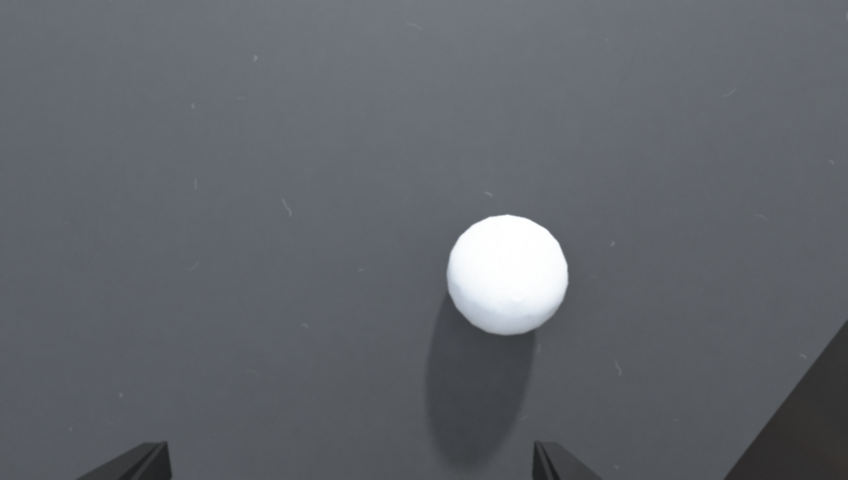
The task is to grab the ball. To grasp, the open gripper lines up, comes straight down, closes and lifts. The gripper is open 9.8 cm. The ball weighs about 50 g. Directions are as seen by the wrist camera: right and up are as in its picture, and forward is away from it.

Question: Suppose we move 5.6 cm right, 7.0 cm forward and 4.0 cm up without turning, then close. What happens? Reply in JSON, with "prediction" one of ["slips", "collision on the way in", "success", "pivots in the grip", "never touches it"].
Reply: {"prediction": "slips"}

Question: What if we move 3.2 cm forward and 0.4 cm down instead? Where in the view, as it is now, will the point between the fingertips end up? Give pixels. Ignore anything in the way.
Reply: (366, 426)

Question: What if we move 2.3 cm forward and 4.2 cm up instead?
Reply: (363, 293)
